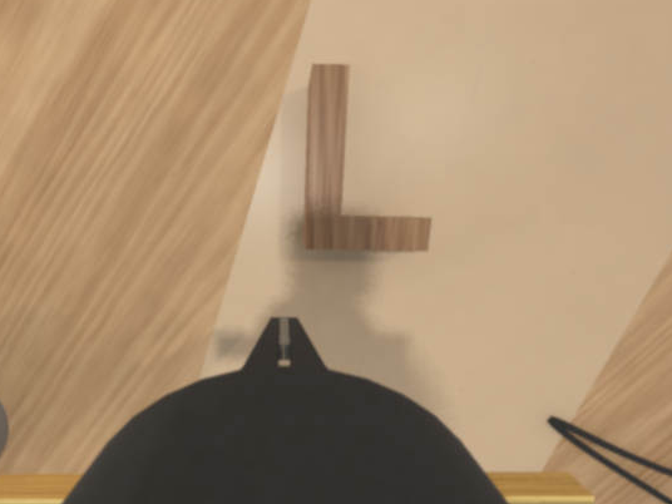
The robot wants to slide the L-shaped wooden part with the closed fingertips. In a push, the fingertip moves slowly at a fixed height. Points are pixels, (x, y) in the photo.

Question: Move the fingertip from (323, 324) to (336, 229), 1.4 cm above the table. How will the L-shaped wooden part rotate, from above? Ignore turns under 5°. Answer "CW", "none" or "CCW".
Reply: none

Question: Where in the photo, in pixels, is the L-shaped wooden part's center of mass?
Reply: (342, 189)
